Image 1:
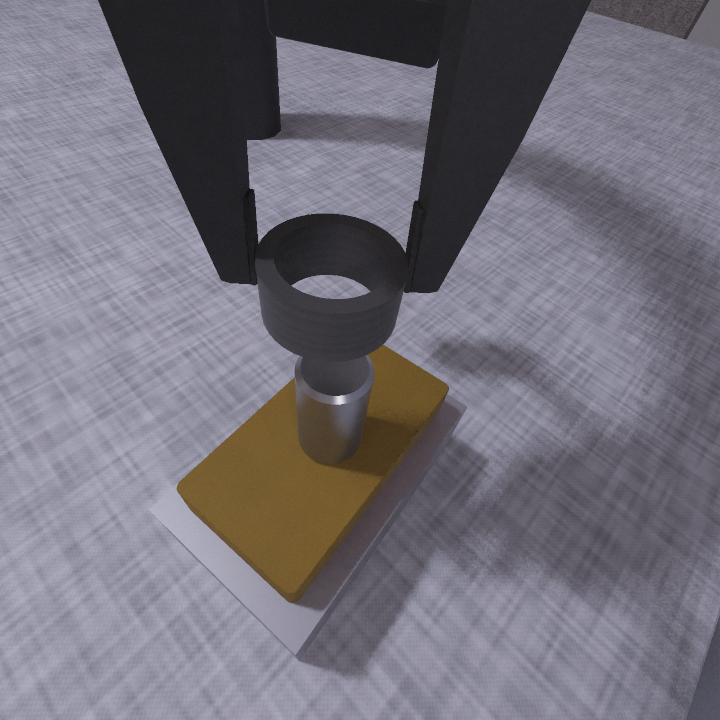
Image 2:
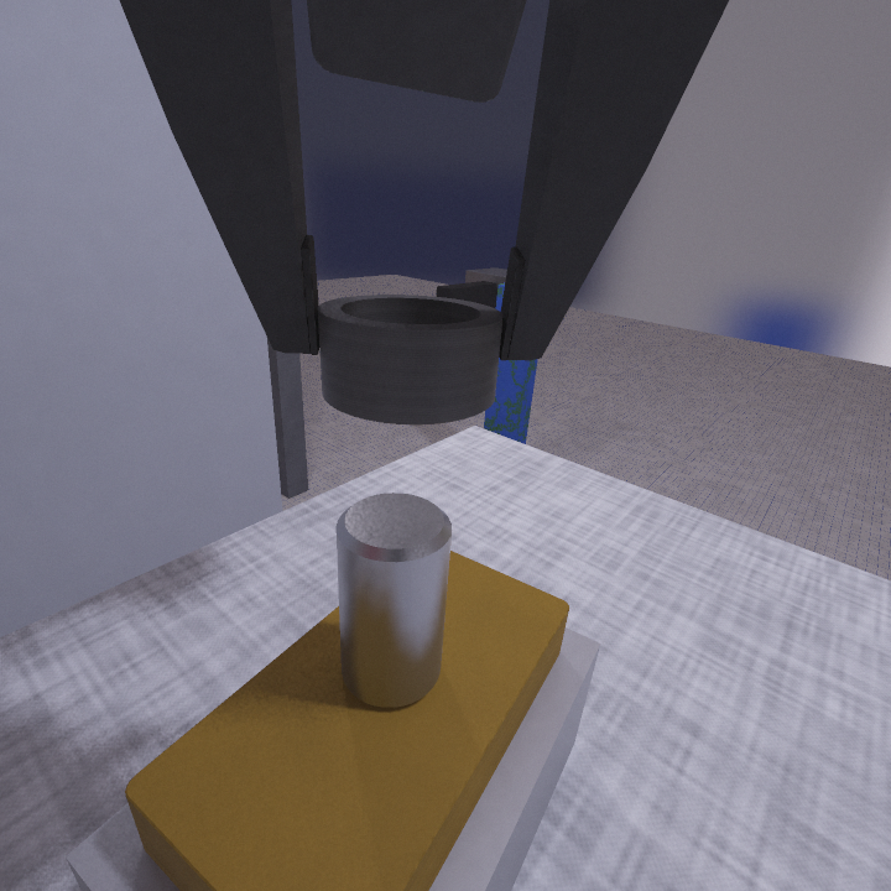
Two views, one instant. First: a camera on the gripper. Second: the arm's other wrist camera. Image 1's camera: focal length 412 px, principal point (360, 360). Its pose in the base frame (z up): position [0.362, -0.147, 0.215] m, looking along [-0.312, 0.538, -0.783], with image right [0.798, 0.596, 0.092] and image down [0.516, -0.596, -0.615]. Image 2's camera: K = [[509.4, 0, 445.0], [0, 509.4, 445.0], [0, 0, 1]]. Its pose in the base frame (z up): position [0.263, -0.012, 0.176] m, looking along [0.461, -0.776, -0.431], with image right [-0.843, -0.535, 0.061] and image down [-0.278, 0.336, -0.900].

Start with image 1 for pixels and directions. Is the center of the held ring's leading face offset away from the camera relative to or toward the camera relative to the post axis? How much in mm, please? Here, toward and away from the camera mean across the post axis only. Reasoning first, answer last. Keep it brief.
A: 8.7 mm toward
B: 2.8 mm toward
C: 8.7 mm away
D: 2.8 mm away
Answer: Image 1: bottom at (330, 309), post at (335, 367)
Image 2: bottom at (409, 392), post at (394, 518)
Let g be the gap along the axis, d the offset away from image 1's camera, and s the offset to the right in image 1
s ≈ -2.4 mm
In image 1 it looks 14.3 mm out along the axis: 0.6 g + 0.8 d + 0.01 s = 14.3
In image 2 it looks 24.5 mm out along the axis: 0.83 g - 0.56 d = 24.5
Solving: g = 27.6 mm, d = -2.8 mm
Final answer: B

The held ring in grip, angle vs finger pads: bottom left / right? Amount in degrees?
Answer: 0 degrees

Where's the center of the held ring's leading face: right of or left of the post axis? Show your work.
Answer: Bottom at (330, 309), post at (335, 367)
Gap along the axis ≈ 27.6 mm
Pushed straight on, it lands at (326, 374)
Its miss has a component of 7.8 px left
Scale that way ≈ 3.29 px/mm
Offset = 7.8 / 3.29 = 2.4 mm
Final answer: Left

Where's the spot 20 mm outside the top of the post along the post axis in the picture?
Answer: (338, 322)

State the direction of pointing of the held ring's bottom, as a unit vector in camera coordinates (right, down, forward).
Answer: [-0.10, 0.61, 0.79]

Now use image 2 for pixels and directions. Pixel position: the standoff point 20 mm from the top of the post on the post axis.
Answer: (396, 433)

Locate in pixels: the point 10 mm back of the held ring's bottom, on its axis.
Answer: (410, 341)

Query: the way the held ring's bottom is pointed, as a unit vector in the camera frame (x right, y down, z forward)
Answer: [-0.05, 0.90, 0.42]

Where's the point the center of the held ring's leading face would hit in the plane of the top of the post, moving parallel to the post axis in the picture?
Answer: (405, 511)
